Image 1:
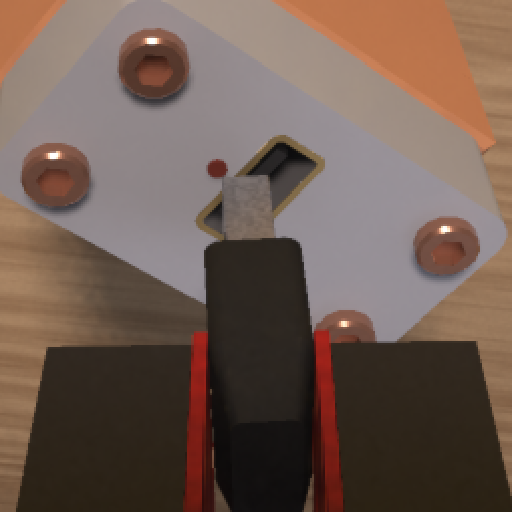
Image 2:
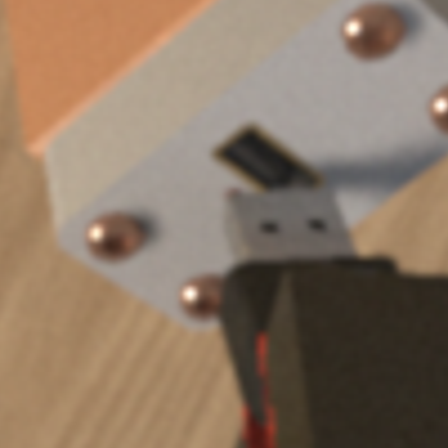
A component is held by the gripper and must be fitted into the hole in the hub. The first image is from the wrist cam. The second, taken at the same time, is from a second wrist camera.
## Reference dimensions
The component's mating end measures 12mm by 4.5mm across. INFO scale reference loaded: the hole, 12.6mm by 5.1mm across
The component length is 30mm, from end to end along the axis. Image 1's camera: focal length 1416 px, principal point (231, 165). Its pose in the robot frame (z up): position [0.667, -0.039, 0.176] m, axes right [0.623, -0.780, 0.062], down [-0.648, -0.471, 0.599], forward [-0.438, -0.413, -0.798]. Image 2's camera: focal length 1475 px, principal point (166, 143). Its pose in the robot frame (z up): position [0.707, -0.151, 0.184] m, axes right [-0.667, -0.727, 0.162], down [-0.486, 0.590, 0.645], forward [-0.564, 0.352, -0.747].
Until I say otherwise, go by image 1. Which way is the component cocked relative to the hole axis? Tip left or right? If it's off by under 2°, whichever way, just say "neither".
neither

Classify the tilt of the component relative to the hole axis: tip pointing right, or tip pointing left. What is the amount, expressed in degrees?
Right, 1°

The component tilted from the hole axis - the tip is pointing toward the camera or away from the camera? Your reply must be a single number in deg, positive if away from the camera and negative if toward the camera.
-2

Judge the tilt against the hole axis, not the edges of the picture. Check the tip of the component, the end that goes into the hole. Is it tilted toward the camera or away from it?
Toward the camera

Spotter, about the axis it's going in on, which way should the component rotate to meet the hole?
Clockwise

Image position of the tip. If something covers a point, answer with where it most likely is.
(246, 223)

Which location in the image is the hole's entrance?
(259, 193)

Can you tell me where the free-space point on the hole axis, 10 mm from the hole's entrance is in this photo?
(267, 259)

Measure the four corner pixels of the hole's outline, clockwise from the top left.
(280, 139), (319, 164), (239, 244), (199, 221)

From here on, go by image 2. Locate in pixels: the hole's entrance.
(269, 167)

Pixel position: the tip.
(276, 204)

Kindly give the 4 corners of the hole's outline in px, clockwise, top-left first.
(215, 153), (250, 125), (321, 180), (287, 206)

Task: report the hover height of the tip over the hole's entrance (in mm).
4.4 mm

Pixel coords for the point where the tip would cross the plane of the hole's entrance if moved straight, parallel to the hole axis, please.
(267, 178)

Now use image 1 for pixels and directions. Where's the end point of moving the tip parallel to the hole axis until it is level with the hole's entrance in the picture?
(243, 195)

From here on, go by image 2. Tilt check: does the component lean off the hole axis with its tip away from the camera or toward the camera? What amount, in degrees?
Toward, 1°

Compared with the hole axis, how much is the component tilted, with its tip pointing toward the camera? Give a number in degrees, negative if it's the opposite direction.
+1
